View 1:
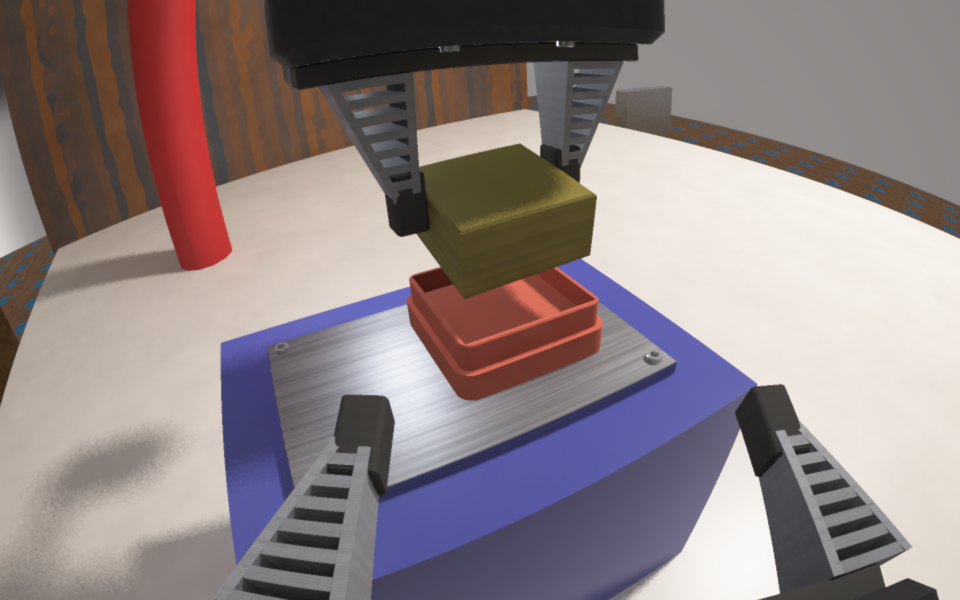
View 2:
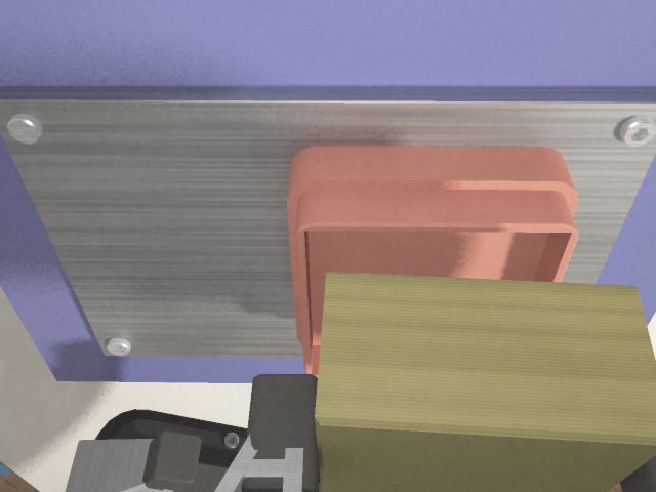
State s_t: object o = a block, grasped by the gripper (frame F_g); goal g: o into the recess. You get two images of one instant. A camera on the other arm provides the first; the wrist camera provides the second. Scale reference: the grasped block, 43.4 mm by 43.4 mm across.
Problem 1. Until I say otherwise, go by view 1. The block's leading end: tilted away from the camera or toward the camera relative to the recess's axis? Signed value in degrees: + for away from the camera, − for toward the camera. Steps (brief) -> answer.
If it were straight, the block would be seen about 65° from end-on
It's seen about 56° from end-on
Its tail end leans 65 - 56 = 9° toward the camera, so its leading end points away from the camera
So: +9

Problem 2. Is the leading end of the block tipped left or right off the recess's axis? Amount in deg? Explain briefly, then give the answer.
Leading end at (496, 241)
20 mm back along its center line: (495, 187)
If it were straight, that would be at (493, 183)
The difference has a component of 1.5 px right
At about 3.28 px/mm, that's 1.5 / 3.28 = 0.5 mm
Its tail end leans asin(0.5 / 20) = 1° that way, so its leading end points left
So: 1 degree left

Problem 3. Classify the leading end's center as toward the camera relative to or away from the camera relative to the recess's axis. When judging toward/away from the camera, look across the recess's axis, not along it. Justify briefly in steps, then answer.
View 1: leading end at (496, 241), recess at (499, 287)
View 2: leading end at (456, 344), recess at (424, 313)
Let g be the gap along the axis, d the offset away from view 1's camera, and s the offset to the right in view 1
s ≈ -0.1 mm
In view 1 it looks 14.9 mm out along the axis: 0.86 g + 0.51 d = 14.9
In view 2 it looks 5.7 mm out along the axis: 0.8 g - 0.49 d + 0.36 s = 5.7
Solving: g = 12.3 mm, d = 8.4 mm
So: away

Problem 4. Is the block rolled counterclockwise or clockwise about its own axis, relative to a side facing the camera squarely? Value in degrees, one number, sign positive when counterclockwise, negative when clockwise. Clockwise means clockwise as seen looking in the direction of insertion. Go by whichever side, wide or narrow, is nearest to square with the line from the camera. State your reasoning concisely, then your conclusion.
Across its leading end, its midline runs from (437, 260) to (550, 225)
Square to the camera, that would run from (432, 243) to (560, 240)
So it's rolled about 27° counterclockwise
So: +27
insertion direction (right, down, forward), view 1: [0.06, 0.85, 0.53]
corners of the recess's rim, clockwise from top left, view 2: (304, 230), (572, 232), (516, 377), (311, 375)
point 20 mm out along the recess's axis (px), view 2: (434, 407)
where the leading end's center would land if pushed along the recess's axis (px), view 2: (448, 288)
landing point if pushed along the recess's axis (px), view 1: (498, 274)
